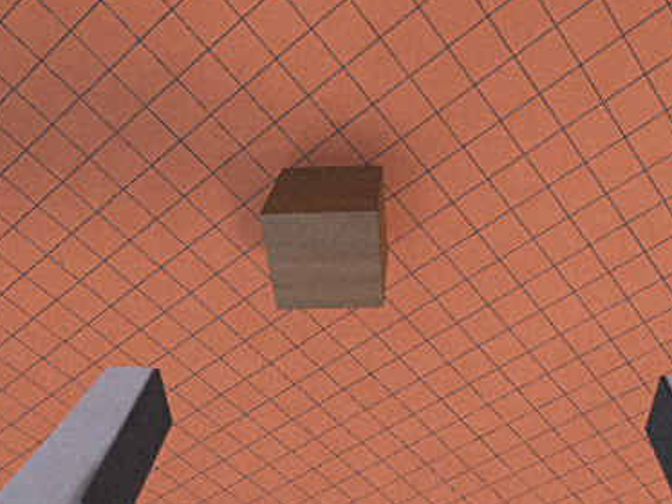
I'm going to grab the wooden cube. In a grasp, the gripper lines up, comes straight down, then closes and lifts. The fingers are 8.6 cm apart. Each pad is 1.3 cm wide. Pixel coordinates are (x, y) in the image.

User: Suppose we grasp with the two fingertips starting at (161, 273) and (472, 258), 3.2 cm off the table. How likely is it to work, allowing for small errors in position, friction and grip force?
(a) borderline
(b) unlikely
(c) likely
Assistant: a
